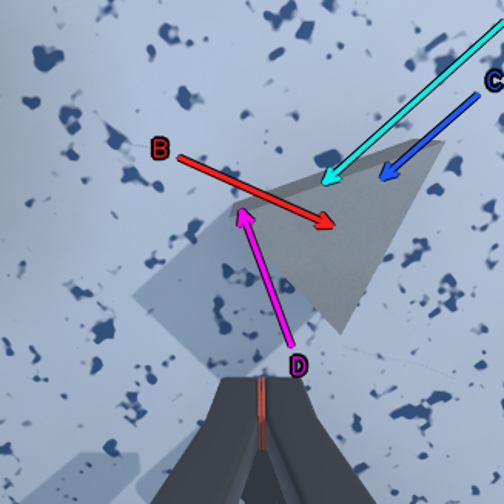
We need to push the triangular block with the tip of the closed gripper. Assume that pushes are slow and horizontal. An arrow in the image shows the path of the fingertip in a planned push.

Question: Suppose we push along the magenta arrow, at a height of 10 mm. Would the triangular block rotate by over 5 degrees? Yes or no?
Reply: Yes
